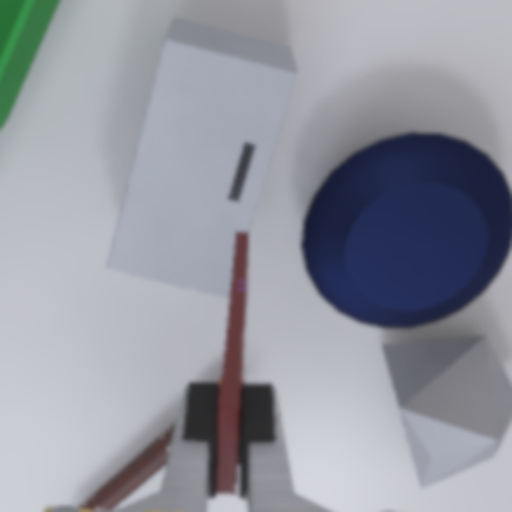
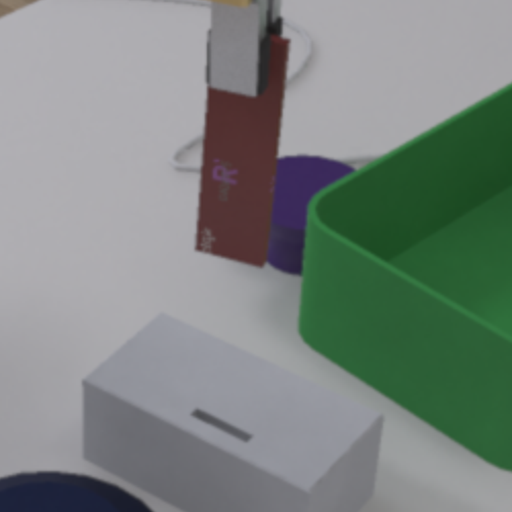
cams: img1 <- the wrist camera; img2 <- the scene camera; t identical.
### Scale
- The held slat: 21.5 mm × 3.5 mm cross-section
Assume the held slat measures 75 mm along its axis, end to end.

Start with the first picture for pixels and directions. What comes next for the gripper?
Turn the held slat 14° clockwise, as seen from its rear end. Then push it straight in.
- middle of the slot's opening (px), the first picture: [241, 172]
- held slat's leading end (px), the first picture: [241, 268]
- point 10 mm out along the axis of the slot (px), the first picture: [241, 183]
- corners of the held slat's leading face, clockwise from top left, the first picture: [235, 231], [249, 231], [247, 303], [234, 302]
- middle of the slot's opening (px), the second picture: [221, 425]
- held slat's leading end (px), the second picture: [230, 256]
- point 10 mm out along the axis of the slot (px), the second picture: [222, 402]
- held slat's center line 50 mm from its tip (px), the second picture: [243, 112]
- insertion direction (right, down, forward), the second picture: [0.02, 0.76, 0.65]
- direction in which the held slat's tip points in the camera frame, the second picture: [-0.02, 0.77, 0.63]
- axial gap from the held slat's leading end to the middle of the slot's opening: 68 mm
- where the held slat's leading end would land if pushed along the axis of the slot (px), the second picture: [220, 424]
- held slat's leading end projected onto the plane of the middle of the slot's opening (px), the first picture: [241, 173]
